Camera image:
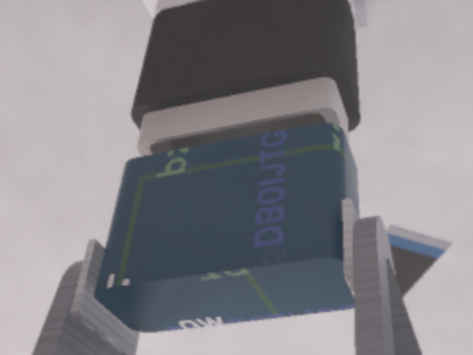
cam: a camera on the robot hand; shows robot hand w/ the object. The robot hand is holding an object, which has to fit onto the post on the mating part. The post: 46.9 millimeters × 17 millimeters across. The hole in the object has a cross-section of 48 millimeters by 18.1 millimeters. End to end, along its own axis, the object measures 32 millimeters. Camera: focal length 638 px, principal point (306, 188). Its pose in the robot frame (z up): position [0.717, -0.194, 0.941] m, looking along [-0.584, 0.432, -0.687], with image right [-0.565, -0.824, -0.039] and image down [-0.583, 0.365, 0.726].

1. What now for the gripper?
It's lined up and straight, so slide it straight on.

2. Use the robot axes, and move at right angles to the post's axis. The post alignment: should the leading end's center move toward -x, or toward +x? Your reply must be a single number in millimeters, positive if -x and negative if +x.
0.0

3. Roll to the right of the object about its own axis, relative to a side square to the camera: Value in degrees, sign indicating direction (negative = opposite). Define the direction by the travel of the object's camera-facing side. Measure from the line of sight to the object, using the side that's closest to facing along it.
-24

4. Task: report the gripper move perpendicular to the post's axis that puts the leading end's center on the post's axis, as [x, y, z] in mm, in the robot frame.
[0.0, 0.0, 0.0]

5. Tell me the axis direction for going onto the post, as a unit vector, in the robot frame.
[0.10, -0.04, -0.99]

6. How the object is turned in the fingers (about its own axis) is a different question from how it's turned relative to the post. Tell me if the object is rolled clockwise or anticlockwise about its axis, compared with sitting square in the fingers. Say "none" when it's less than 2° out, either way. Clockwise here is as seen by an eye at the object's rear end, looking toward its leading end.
none

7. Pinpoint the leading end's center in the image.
(241, 169)

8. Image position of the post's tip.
(242, 150)

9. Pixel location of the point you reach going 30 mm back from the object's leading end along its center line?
(230, 289)

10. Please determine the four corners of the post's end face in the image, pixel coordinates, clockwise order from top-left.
(132, 144), (333, 105), (351, 156), (165, 188)

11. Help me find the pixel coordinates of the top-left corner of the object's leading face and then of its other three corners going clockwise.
(117, 159), (340, 118), (361, 178), (159, 211)

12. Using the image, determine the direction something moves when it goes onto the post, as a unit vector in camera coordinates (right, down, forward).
[0.01, -0.80, 0.61]

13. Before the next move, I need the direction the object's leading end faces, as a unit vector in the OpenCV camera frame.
[0.01, -0.80, 0.61]

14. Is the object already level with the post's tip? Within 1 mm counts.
No

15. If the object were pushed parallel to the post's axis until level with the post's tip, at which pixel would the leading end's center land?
(242, 150)

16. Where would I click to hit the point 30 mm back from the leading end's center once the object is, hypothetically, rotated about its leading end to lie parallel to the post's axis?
(230, 289)

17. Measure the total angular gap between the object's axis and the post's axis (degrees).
0°
